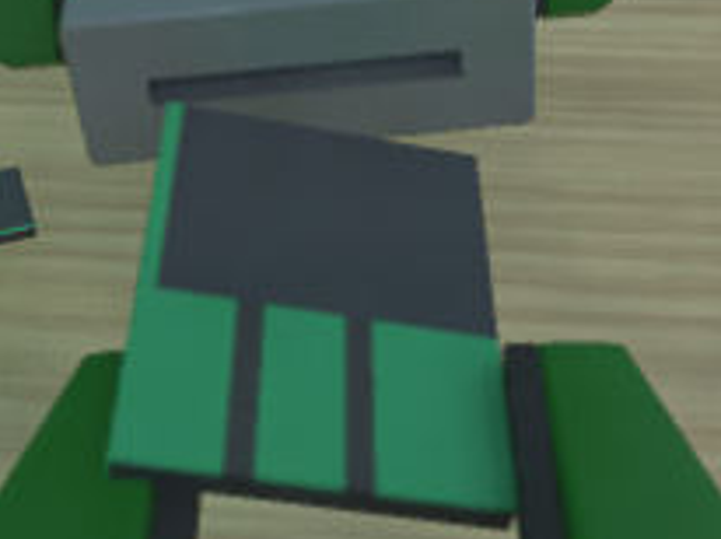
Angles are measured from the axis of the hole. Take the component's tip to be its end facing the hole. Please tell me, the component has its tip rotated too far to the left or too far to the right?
Too far to the right.
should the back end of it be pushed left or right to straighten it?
right
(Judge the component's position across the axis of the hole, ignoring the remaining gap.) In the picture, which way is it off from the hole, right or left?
right
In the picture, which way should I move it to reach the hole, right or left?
left
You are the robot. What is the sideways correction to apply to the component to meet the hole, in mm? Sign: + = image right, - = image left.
-0.9 mm
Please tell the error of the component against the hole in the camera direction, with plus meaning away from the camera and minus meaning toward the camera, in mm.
+2.2 mm
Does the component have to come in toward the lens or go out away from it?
in
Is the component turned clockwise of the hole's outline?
Yes.
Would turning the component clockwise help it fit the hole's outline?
No.
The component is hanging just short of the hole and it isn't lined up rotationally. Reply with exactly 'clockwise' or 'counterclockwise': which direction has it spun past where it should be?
clockwise
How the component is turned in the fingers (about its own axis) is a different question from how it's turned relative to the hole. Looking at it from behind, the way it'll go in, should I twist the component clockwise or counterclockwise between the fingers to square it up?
counterclockwise
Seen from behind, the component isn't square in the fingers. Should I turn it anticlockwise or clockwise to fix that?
anticlockwise
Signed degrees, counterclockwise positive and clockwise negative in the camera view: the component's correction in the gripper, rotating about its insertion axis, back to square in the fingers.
14°
